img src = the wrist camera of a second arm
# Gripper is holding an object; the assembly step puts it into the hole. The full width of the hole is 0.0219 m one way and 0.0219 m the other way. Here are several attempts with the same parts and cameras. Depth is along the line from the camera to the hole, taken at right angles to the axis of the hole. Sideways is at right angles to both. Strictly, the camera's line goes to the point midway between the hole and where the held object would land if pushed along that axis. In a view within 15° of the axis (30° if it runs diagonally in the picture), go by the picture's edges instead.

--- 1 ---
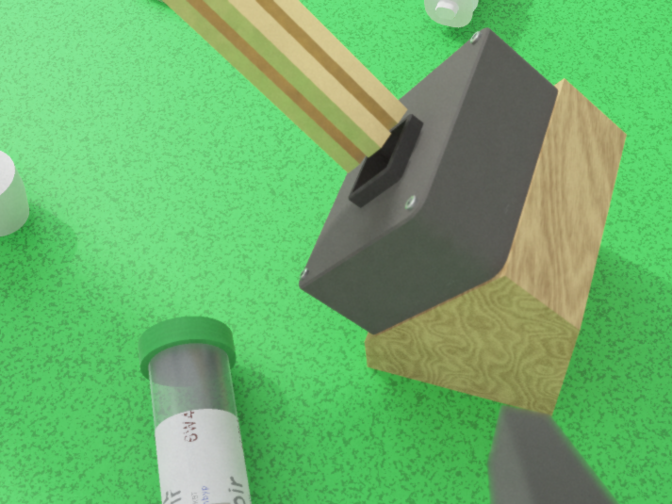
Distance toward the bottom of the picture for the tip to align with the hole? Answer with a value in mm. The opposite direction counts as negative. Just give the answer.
3.6
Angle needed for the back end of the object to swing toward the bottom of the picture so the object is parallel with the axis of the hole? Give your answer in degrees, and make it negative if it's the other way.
7
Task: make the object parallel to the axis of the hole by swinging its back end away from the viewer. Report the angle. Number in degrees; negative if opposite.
-6
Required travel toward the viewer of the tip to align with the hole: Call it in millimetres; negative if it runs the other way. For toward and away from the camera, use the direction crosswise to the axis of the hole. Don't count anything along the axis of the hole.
-4.5
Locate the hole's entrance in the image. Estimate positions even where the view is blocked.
[378, 156]

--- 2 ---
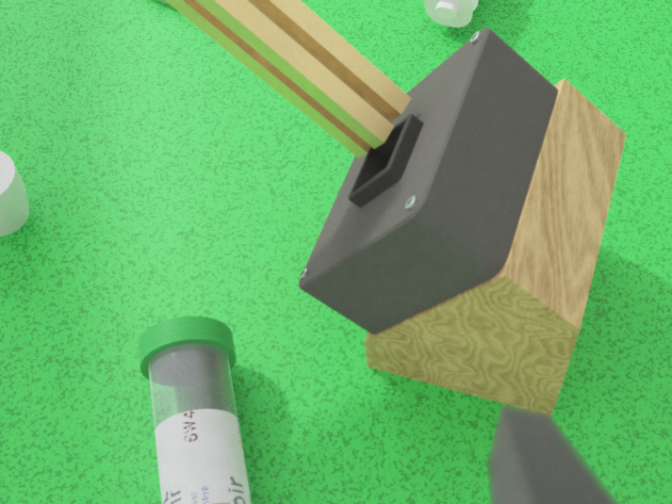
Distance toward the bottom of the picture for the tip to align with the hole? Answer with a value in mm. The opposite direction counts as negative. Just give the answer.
8.5
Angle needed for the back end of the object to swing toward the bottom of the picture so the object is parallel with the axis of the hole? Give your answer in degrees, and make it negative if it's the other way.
3
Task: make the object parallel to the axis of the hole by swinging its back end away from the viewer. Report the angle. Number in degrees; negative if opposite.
-2
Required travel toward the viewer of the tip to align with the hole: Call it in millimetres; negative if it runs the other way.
12.9
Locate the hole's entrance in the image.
[378, 156]

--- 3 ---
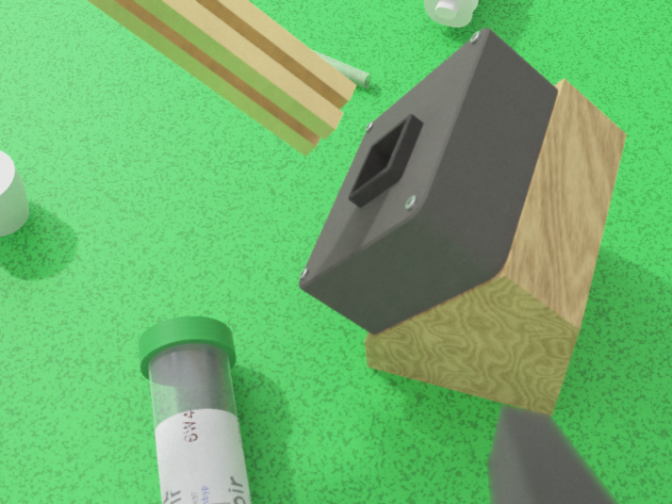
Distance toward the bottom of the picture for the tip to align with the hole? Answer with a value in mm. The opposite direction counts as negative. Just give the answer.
-0.2
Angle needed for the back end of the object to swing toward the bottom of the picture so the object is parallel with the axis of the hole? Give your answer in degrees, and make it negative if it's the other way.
0
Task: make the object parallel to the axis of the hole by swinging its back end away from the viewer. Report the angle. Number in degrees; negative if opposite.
0
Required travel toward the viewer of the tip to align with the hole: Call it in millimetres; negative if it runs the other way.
0.5
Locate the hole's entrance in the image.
[378, 156]

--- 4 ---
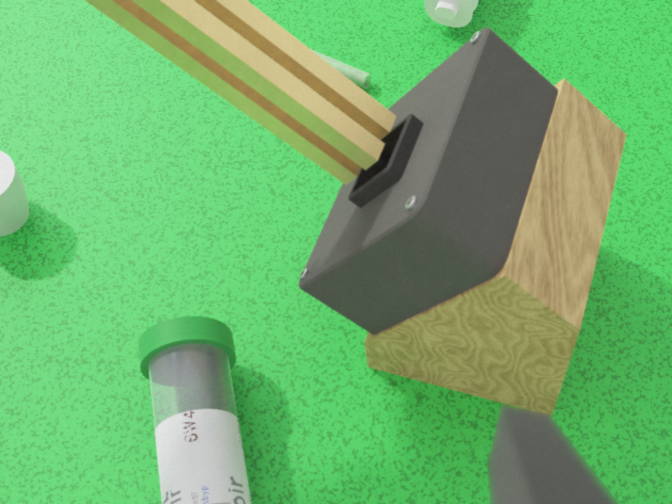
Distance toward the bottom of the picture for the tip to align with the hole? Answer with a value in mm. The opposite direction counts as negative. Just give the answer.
-0.1
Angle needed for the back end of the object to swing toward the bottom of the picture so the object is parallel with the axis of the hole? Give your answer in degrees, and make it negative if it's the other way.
0
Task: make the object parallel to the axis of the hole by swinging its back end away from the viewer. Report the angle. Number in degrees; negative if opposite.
0
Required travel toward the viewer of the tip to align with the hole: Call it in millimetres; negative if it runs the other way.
-0.4
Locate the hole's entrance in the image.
[378, 156]

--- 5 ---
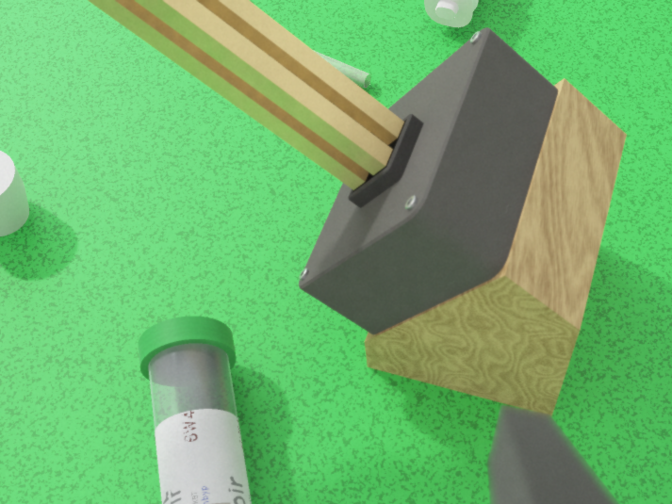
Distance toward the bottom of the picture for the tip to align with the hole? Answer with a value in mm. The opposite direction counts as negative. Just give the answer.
0.0
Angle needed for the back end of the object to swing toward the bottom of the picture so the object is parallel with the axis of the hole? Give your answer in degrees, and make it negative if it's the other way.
0
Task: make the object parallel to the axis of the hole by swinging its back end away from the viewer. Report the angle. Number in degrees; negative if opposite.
0
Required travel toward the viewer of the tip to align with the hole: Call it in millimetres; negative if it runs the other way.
0.0
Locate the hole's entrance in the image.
[378, 156]

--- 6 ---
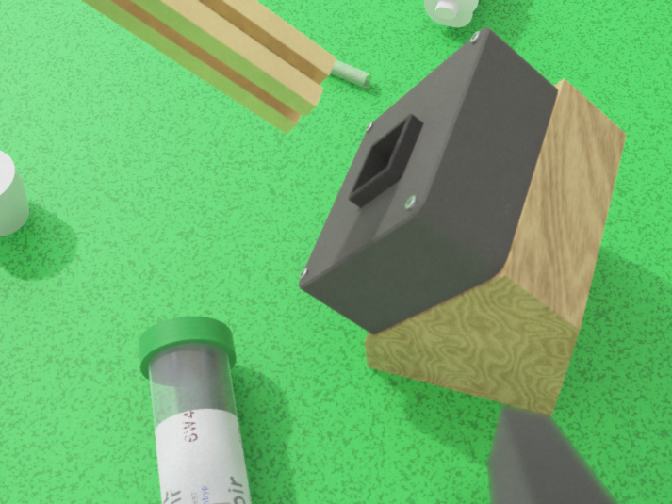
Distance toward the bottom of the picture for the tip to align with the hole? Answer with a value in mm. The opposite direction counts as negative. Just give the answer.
2.3
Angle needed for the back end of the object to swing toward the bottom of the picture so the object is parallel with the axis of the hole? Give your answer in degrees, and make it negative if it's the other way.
-3
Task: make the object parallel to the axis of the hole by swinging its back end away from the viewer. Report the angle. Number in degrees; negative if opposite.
2
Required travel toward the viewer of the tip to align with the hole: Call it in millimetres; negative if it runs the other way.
-5.6
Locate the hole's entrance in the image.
[378, 156]

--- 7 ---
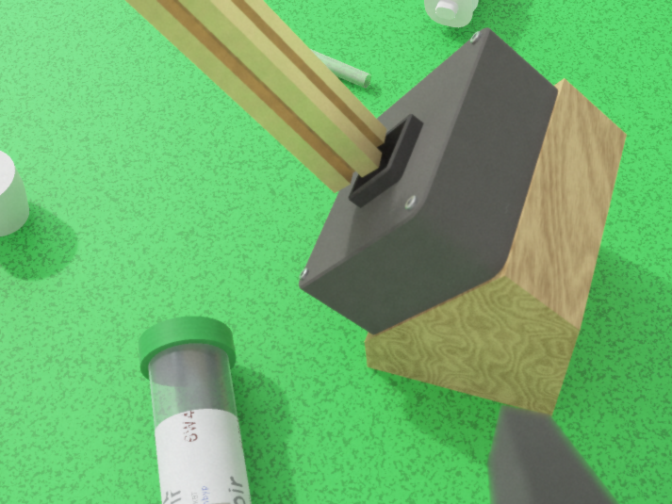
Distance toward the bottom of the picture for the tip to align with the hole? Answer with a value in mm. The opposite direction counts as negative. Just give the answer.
-4.8
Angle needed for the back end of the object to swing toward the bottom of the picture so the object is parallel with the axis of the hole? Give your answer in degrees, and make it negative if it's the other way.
8
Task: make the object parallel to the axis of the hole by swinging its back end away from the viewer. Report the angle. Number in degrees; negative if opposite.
10
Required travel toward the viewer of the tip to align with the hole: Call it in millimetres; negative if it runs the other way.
5.5
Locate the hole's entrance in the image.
[378, 156]

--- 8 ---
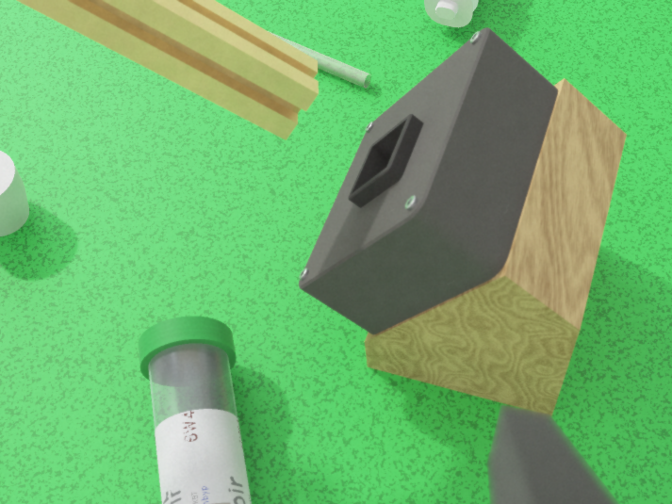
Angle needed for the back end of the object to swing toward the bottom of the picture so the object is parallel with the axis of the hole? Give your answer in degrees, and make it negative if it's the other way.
-8
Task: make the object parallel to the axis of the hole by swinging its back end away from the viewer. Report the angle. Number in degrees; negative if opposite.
7
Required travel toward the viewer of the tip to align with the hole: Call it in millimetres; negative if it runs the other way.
3.9
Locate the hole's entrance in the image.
[378, 156]
